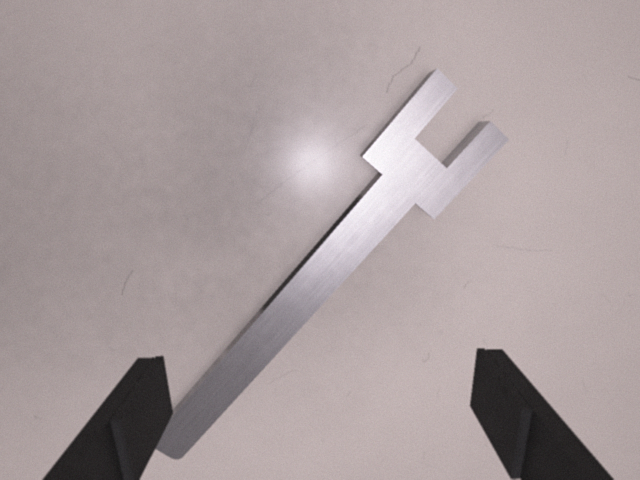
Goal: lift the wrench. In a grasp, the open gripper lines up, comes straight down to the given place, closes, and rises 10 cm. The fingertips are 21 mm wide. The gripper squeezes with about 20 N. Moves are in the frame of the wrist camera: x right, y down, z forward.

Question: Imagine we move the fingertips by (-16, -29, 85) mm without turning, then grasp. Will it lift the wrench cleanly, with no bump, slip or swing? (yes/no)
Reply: no

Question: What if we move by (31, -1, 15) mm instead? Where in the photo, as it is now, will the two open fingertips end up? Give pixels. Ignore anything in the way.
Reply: (278, 364) and (543, 357)

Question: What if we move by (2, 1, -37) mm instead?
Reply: (102, 462) and (559, 451)

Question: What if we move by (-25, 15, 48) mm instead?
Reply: (159, 373) and (369, 368)

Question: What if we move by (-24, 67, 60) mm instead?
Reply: (172, 477) and (366, 472)
